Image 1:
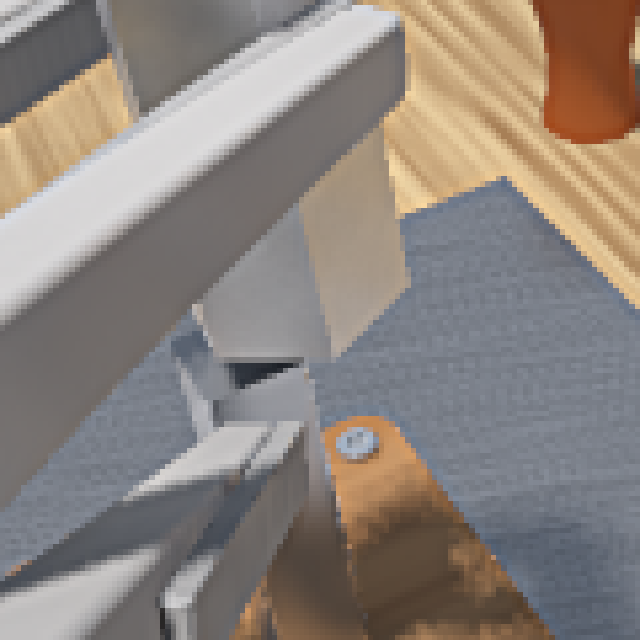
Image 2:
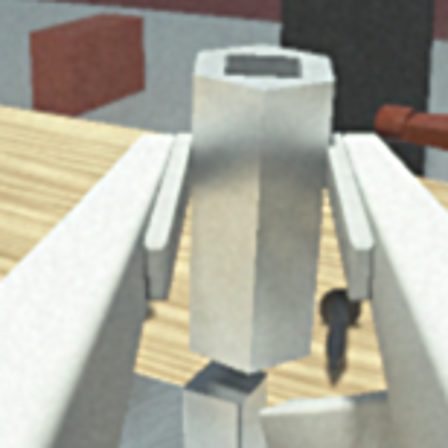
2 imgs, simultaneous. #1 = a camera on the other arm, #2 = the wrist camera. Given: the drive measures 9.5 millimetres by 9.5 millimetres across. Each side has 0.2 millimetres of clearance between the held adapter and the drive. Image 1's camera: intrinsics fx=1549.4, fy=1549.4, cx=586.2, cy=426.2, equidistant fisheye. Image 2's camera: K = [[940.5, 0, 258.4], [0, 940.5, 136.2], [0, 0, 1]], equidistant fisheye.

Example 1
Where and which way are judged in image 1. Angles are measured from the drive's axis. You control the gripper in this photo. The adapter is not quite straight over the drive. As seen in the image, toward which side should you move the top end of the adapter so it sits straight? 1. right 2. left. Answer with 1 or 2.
1
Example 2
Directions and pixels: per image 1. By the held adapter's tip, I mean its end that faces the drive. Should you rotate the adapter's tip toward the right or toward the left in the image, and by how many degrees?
Toward the left, 2°
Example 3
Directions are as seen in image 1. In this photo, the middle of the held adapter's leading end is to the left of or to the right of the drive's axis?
right
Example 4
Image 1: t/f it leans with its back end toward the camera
true
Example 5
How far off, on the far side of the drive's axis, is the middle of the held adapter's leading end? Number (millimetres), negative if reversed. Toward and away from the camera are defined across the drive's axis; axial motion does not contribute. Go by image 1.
0.6
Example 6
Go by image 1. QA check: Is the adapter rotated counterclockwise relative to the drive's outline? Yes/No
Yes
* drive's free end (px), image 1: x=236, y=350
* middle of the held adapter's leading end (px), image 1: x=294, y=287
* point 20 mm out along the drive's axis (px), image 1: x=190, y=161
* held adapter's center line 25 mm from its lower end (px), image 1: x=236, y=47
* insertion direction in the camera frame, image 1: [0.04, 0.70, 0.71]
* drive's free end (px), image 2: x=225, y=381
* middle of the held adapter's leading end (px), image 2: x=249, y=335
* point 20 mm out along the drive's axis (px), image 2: x=225, y=254
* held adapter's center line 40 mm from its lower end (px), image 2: x=263, y=72
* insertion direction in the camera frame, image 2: [-0.01, 0.96, 0.30]
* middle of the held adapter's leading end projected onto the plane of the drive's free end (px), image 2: x=249, y=363
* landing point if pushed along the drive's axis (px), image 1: x=303, y=329
